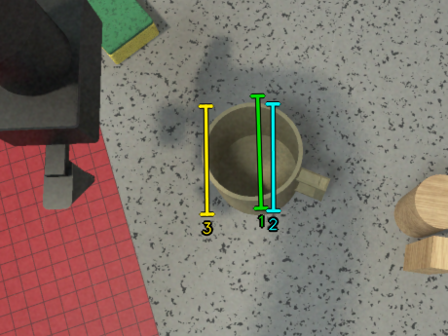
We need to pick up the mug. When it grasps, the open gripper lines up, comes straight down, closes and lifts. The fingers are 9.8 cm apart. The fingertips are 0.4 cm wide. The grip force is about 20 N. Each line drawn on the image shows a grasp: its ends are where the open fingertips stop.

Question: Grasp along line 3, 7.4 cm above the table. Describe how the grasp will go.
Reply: A finger catches its edge, and pushes it aside.
